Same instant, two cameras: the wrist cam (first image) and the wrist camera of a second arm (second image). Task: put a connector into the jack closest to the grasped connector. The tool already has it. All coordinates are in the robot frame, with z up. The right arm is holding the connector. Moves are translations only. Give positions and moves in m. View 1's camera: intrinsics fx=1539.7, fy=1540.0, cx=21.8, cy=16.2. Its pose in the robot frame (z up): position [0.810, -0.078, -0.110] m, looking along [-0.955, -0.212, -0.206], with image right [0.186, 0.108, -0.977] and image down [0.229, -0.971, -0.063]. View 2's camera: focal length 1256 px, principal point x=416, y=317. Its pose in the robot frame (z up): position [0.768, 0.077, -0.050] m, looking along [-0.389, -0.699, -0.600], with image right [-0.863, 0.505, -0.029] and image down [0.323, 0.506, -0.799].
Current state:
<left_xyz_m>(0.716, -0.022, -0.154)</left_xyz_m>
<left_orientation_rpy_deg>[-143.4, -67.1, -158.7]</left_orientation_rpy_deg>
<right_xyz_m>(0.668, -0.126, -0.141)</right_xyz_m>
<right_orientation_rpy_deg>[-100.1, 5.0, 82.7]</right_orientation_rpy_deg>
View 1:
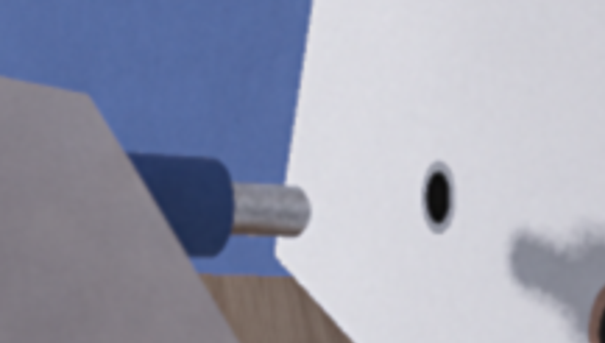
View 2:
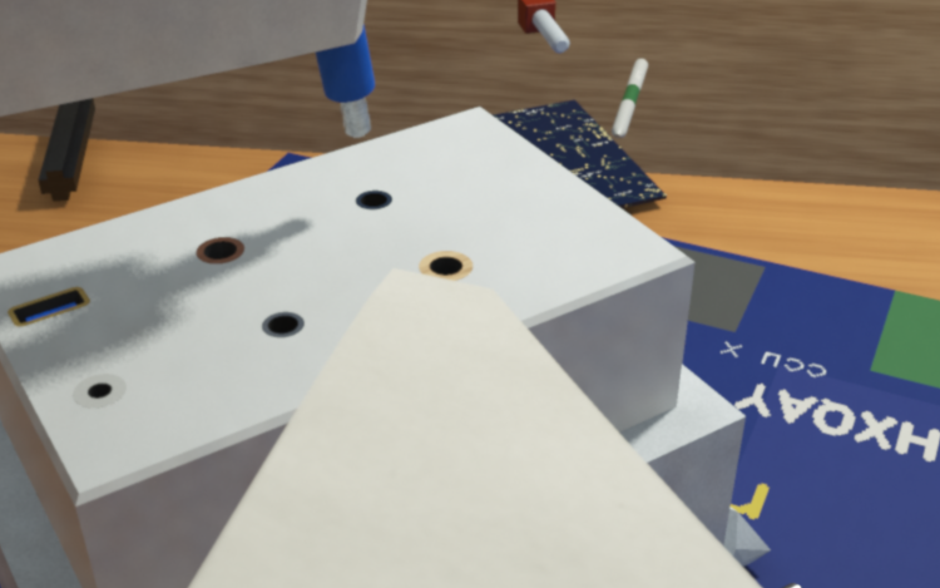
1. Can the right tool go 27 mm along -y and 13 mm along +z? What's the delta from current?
(0.000, -0.027, 0.013)

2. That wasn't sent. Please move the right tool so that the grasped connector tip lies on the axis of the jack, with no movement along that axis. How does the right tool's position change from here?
(-0.002, 0.002, 0.000)
